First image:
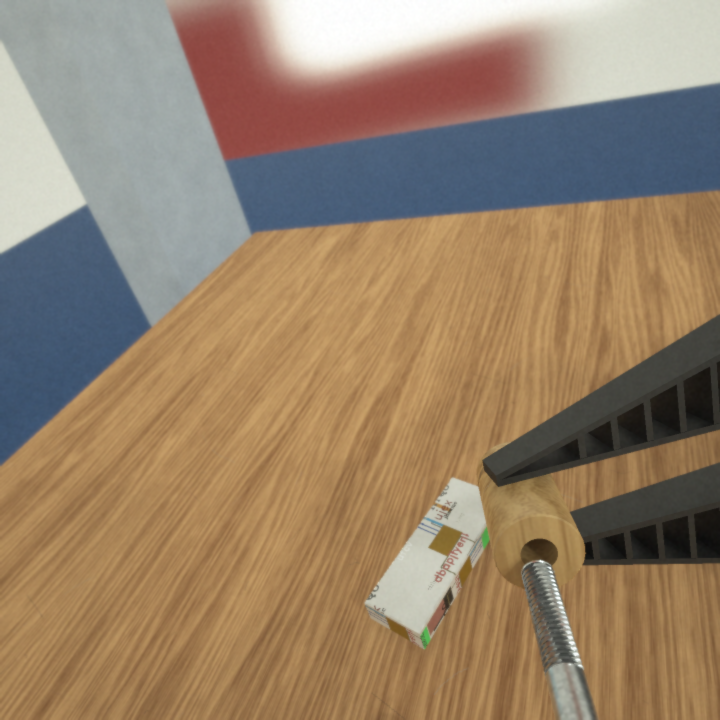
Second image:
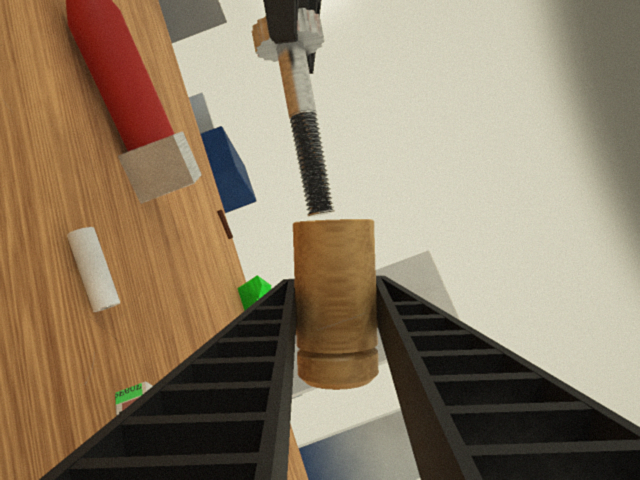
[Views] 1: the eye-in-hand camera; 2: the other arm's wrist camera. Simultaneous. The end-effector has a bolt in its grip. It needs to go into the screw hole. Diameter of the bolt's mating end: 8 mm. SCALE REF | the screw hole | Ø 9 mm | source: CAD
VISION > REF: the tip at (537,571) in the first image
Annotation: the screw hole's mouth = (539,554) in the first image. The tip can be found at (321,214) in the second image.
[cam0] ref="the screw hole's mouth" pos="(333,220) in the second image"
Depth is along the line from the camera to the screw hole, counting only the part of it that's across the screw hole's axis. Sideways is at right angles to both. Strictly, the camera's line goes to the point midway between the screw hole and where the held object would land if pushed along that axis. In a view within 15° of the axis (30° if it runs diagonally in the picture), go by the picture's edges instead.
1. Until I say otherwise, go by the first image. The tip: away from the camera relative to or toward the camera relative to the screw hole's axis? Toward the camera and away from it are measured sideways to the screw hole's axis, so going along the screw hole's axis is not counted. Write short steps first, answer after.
The first image: tip at (537,571), screw hole at (539,554)
The second image: tip at (321,214), screw hole at (333,220)
Let g be the gap along the axis, d the offset away from the first image's camera, and s the offset to the right in the first image
s ≈ -1.8 mm
In the first image it looks 3.5 mm out along the axis: 0.6 g + 0.8 d + 0.01 s = 3.5
In the second image it looks 1.9 mm out along the axis: 1.0 g + 0.01 d + 0.04 s = 1.9
Solving: g = 1.9 mm, d = 2.9 mm
Final answer: away
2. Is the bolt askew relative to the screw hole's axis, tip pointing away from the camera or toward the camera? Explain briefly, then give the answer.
If it were straight, the bolt would be seen about 38° from end-on
It's seen about 47° from end-on
Its tail end leans 47 - 38 = 9° away from the camera, so its tip points toward the camera
Final answer: toward
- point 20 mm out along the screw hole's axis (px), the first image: (559,612)
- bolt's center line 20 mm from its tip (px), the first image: (556,643)
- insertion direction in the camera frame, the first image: [0.09, -0.29, 0.95]
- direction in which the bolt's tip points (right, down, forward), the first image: [0.08, -0.43, 0.90]
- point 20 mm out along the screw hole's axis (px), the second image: (330,146)
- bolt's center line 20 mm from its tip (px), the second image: (307,142)
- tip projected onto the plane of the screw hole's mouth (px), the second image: (321,221)
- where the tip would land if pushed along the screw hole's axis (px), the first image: (535,565)
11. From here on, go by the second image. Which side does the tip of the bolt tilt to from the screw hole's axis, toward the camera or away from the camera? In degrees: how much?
1° toward
